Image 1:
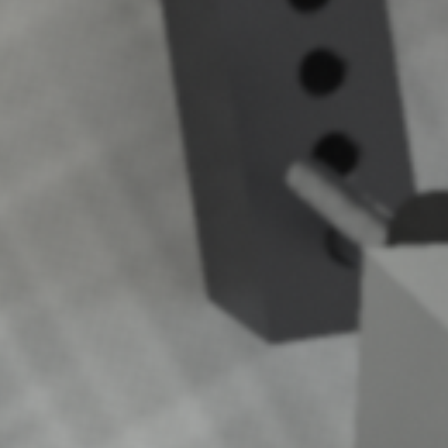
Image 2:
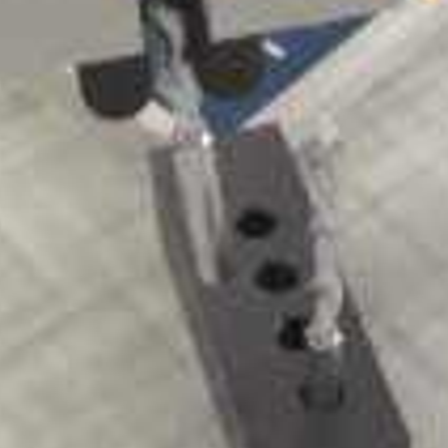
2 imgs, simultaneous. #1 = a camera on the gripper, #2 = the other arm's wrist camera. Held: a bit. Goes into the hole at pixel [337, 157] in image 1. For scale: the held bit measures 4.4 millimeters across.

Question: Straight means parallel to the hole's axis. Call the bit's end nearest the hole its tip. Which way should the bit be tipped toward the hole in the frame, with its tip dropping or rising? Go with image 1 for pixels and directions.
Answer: dropping

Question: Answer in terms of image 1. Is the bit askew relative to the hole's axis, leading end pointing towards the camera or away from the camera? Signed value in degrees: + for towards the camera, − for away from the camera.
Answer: -1.7

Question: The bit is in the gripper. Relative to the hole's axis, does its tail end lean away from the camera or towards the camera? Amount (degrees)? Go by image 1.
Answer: Towards, 1.7°

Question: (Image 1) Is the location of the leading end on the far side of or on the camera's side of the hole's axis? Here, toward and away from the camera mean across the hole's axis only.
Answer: Camera's side

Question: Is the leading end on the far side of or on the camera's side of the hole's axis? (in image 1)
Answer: Camera's side
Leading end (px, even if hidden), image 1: (306, 176)
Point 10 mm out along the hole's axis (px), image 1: (380, 171)
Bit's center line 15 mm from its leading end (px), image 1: (364, 221)
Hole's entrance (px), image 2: (298, 332)
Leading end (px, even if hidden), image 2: (217, 272)
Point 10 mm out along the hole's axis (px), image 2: (298, 286)
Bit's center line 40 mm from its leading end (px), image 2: (176, 72)
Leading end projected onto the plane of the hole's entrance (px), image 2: (222, 340)
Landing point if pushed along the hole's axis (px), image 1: (251, 155)
